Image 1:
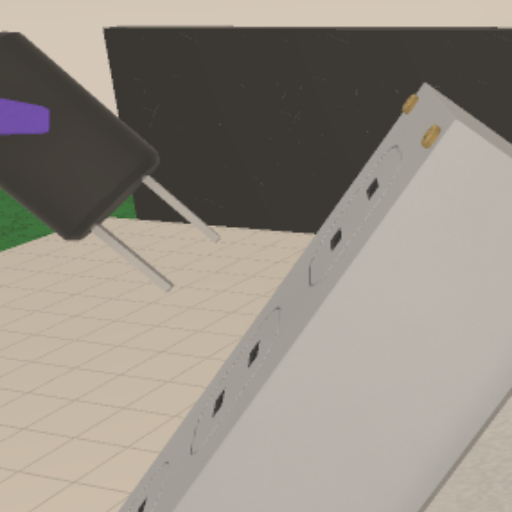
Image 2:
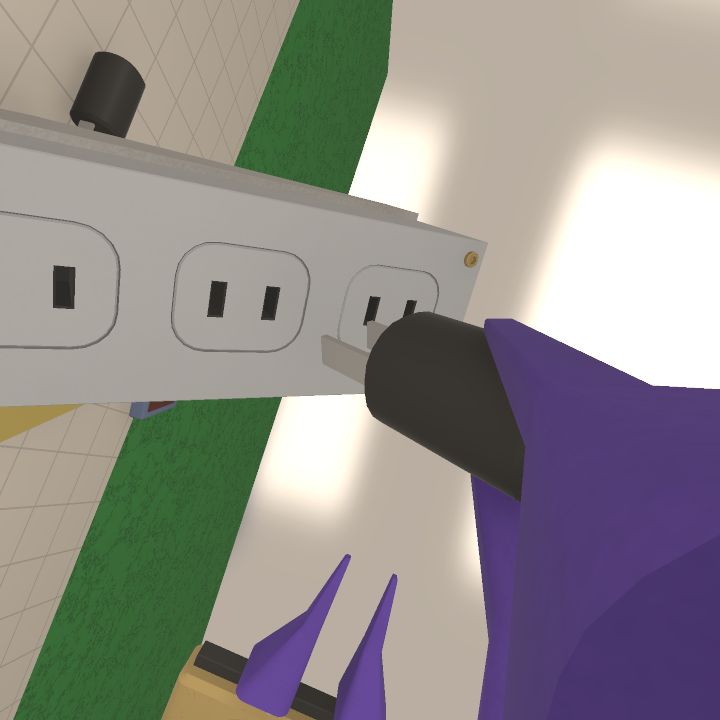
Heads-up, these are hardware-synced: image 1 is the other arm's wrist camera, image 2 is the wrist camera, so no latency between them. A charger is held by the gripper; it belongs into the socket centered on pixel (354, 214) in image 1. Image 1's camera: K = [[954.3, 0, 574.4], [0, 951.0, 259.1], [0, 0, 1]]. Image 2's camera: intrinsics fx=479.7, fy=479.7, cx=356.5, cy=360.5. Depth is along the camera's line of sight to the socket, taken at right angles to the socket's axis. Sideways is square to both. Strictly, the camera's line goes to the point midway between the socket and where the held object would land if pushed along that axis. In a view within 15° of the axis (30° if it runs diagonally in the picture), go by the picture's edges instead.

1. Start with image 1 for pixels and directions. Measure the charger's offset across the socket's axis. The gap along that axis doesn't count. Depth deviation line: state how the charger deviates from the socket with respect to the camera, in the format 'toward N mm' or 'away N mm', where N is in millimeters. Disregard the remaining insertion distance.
away 5 mm
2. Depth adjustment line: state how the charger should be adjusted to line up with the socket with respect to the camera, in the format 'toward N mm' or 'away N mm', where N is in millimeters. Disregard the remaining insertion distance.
toward 5 mm
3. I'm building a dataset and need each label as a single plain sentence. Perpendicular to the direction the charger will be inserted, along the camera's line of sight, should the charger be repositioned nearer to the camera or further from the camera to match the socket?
It should be repositioned nearer to the camera.
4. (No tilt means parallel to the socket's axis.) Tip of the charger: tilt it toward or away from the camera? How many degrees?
Away, 4°
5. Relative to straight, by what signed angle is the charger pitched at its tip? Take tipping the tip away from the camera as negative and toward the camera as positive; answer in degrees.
+4°
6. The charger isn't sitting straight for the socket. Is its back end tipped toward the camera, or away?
Away
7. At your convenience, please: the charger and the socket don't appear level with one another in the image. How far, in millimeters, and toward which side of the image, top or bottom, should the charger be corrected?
Toward the top, 24 mm
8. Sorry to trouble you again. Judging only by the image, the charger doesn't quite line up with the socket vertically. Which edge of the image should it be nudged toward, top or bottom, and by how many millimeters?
Top, 24 mm
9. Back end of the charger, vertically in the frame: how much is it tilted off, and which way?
11°, up
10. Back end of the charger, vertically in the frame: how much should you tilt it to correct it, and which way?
11°, down
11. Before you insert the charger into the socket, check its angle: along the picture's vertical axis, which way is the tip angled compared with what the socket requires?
Down
